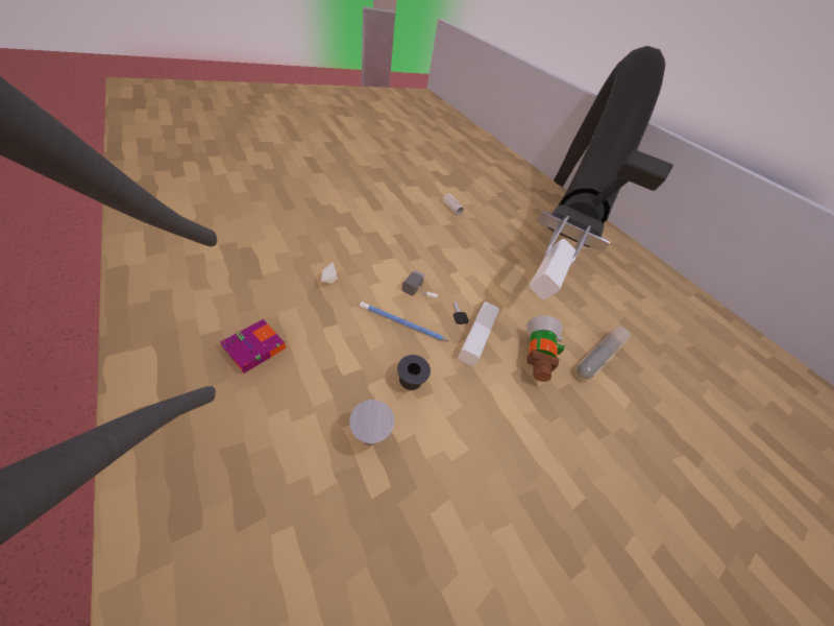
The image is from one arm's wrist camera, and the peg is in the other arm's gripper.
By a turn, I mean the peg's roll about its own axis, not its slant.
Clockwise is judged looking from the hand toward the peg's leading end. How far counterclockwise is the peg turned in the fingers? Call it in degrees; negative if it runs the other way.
19
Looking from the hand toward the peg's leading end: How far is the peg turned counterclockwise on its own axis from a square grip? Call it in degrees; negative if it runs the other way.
19
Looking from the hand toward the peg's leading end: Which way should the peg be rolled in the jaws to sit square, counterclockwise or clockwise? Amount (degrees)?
clockwise, 19°
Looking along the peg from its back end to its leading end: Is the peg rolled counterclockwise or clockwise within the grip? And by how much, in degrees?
counterclockwise, 19°
